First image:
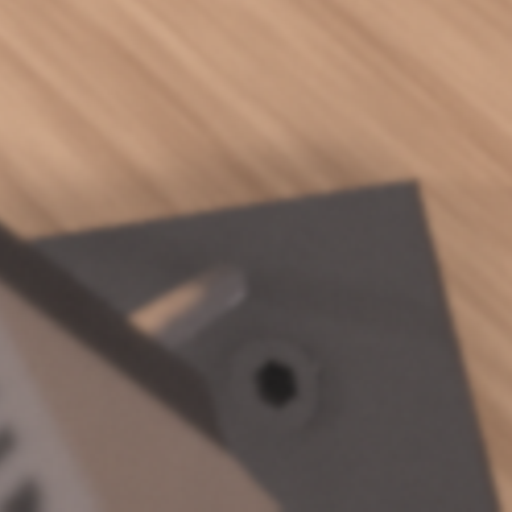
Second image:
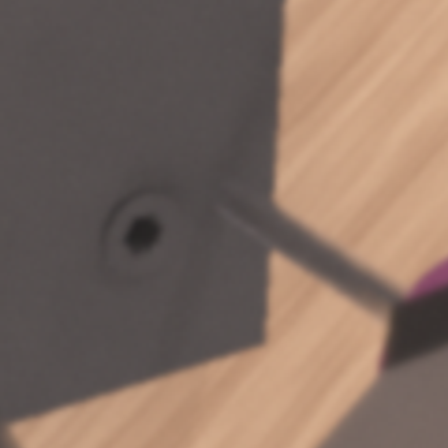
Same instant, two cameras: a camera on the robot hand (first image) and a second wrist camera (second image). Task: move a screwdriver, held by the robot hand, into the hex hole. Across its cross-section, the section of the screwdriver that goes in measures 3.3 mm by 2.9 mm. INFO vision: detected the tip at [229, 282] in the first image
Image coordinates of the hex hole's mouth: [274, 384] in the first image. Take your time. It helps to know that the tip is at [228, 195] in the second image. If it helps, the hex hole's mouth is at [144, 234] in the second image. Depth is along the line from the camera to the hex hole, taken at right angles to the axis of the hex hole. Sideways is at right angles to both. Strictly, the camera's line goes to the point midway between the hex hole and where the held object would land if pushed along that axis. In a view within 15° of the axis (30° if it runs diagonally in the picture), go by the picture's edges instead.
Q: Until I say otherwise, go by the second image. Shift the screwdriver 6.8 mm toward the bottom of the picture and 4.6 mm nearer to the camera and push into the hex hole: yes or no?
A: No. Tilt the screwdriver's back end 9° further from the camera, pivoting on its tip. Twist it 9° clockwise, as seen from its back end. Then make that move, and push it straight in.
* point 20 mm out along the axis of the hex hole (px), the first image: [226, 413]
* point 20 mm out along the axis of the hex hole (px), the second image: [256, 328]
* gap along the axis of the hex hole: 0.4 mm
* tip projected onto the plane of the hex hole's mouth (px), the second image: [226, 193]
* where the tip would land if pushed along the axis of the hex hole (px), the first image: [230, 282]
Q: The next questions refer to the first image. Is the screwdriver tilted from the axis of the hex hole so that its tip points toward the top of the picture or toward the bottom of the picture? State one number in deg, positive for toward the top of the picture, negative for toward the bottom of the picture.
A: +7
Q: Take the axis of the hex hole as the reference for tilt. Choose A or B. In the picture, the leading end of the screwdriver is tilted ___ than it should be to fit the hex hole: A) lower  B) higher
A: B
